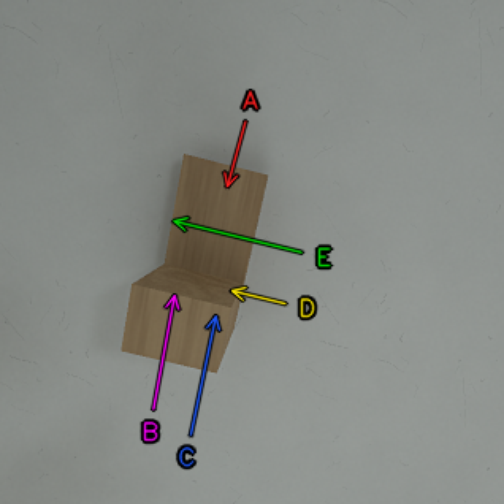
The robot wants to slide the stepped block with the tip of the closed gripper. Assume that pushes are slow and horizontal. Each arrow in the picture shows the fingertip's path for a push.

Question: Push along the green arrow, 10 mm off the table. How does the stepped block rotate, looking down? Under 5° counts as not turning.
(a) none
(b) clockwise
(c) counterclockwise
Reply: c
